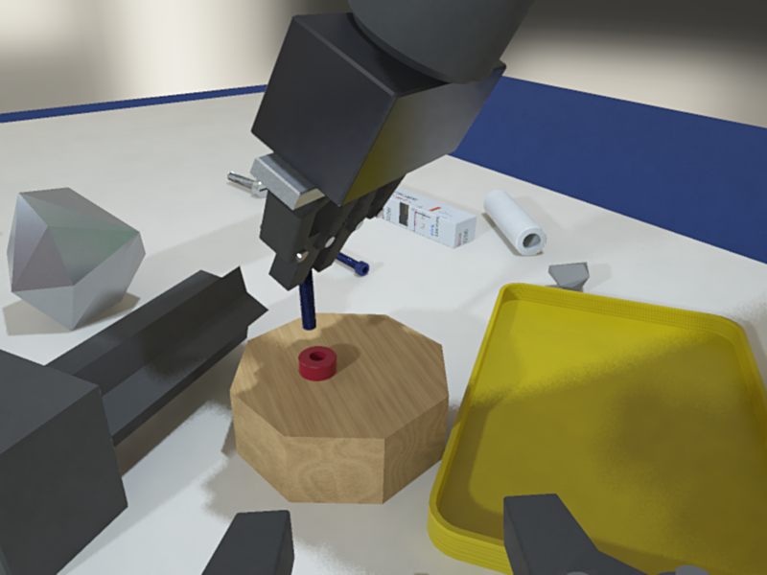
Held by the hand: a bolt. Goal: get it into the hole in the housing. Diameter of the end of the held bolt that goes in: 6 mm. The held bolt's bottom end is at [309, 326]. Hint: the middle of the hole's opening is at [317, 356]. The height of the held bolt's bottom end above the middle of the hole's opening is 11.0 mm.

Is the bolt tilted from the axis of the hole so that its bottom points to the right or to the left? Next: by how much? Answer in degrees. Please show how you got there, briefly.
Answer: Bottom at [309, 326]
20 mm back along its center line: [305, 283]
If it were straight, that would be at [307, 283]
The difference has a component of 1.8 px to the left
At about 2.6 px/mm, that's 1.8 / 2.6 = 0.7 mm
Its tail end leans asin(0.7 / 20) = 2° that way, so its bottom points to the right
Final answer: 2° right
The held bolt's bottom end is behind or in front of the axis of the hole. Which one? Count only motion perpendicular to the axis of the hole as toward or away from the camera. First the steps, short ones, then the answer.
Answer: Bottom at [309, 326], hole at [317, 356]
Gap along the axis ≈ 11.0 mm
Pushed straight in, it lands at [310, 349]
Its miss has a component of 7.0 px away from the viewer
Scale that way ≈ 1.39 px/mm
Offset = 7.0 / 1.39 = 5.0 mm
Final answer: behind
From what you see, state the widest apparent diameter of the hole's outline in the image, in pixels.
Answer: 17
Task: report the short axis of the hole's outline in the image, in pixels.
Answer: 10
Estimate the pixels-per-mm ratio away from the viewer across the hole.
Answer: 1.4
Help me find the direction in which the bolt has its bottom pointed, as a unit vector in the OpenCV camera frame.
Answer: [0.01, 0.87, 0.50]
